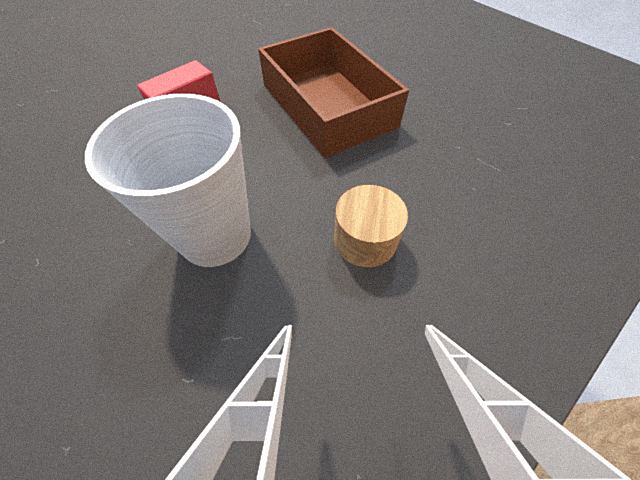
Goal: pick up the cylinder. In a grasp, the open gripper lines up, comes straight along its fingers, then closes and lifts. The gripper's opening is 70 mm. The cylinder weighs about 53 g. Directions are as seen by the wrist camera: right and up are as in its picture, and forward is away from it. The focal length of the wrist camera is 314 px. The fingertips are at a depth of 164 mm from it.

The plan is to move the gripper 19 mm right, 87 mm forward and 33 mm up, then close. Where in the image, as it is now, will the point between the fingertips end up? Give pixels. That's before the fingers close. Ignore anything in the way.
(368, 257)

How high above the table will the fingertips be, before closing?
9 mm

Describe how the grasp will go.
It slips out as the fingers close.
